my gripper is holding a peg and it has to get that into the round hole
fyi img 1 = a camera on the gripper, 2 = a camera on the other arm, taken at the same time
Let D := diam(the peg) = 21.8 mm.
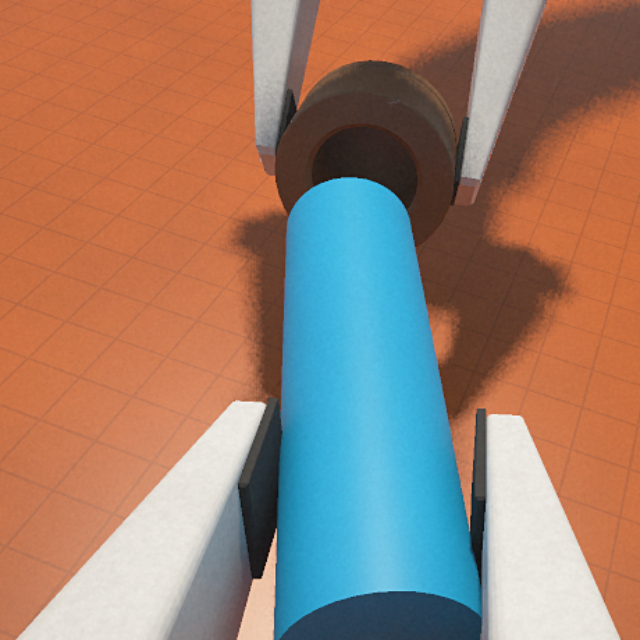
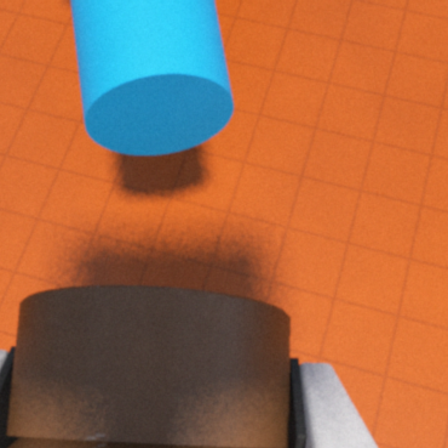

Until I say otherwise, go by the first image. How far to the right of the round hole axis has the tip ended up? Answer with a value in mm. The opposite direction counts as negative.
+0.4
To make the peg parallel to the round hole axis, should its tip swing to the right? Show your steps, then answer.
Tip at (349, 233)
50 mm back along its center line: (366, 442)
If it were straight, that would be at (291, 412)
The difference has a component of 81.0 px to the right
At about 7.96 px/mm, that's 81.0 / 7.96 = 10.2 mm
Its back end leans asin(10.2 / 50) = 12° that way, so its tip points to the left
So: yes
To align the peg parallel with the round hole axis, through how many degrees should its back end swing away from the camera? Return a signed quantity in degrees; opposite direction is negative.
-2
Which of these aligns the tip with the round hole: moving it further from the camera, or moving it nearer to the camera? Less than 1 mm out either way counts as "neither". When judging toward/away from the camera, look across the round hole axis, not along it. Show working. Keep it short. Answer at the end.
The first image: tip at (349, 233), round hole at (363, 181)
The second image: tip at (159, 118), round hole at (156, 313)
Let g be the gap along the axis, d the offset away from the first image's camera, and s the offset to the right in the first image
s ≈ 0.4 mm
In the first image it looks 9.4 mm out along the axis: 0.4 g + 0.91 d = 9.4
In the second image it looks 28.1 mm out along the axis: 0.99 g - 0.16 d - 0.05 s = 28.1
Solving: g = 28.1 mm, d = -2.0 mm
So: further
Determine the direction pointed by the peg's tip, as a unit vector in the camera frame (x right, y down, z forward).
[-0.11, -0.63, 0.77]
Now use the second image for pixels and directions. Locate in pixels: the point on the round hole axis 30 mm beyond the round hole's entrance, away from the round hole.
(167, 113)
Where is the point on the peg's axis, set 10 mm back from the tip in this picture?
(151, 59)
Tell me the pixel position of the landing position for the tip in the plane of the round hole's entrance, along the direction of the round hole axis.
(148, 310)
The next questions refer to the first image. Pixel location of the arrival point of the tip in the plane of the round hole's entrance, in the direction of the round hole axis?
(368, 172)
